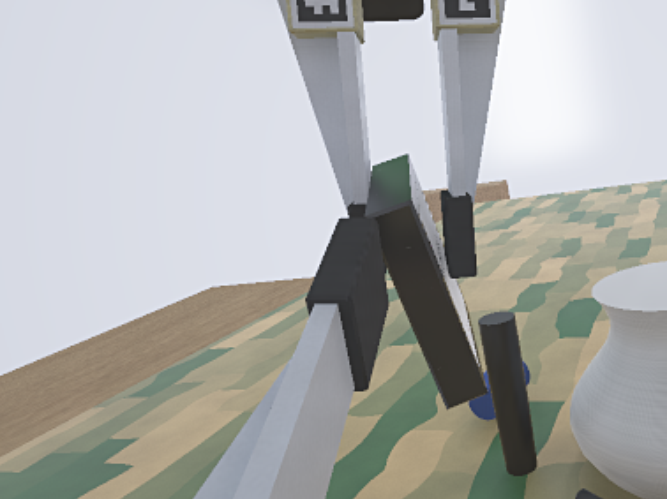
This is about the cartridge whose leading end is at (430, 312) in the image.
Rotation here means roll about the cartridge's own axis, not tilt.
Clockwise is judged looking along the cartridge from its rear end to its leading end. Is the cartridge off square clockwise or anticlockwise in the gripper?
Clockwise
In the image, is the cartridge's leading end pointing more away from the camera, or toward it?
Toward
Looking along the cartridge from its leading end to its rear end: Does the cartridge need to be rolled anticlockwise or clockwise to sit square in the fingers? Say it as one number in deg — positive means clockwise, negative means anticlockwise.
16
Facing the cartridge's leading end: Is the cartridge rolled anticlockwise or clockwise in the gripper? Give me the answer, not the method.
Anticlockwise
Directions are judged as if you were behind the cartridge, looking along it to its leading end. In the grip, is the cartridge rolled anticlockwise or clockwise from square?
Clockwise
